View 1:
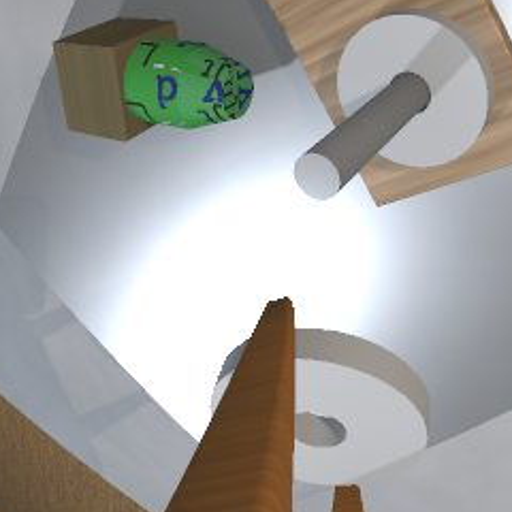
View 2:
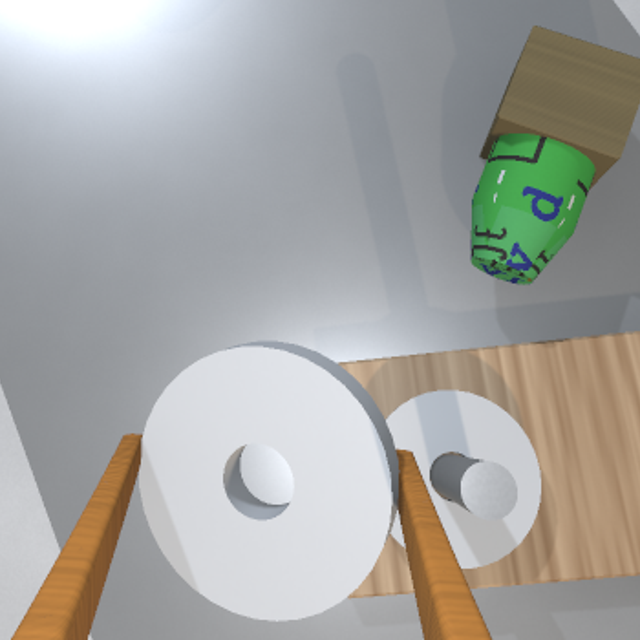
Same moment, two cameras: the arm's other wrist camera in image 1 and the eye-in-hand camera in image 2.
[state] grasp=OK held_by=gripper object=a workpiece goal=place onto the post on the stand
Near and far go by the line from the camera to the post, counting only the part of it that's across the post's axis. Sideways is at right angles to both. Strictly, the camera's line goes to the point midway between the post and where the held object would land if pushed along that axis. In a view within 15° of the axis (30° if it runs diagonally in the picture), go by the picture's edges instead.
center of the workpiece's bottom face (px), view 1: [323, 399]
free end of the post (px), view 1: [316, 177]
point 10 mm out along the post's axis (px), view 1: [291, 199]
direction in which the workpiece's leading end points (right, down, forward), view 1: [0.19, -0.57, 0.80]
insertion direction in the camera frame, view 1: [0.48, -0.44, 0.76]
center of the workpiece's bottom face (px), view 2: [273, 468]
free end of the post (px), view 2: [488, 490]
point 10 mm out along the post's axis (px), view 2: [498, 494]
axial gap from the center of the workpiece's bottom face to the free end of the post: 21.5 mm
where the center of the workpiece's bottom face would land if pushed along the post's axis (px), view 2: [283, 464]
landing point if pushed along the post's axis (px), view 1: [368, 335]

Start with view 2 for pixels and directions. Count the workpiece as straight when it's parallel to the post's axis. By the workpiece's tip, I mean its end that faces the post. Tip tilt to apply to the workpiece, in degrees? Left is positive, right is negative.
+13°

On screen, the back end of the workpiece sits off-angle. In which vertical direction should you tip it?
Up

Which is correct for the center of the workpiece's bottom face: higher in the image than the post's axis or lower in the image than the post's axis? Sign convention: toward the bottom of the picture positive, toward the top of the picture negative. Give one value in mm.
-4.5

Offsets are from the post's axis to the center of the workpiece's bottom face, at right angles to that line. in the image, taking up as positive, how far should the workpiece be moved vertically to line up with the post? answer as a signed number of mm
-4.5 mm

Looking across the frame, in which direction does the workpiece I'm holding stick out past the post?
To the left.

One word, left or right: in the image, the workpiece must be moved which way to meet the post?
right

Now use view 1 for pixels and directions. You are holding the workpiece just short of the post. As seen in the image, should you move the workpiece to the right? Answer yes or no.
No

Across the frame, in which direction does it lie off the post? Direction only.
right
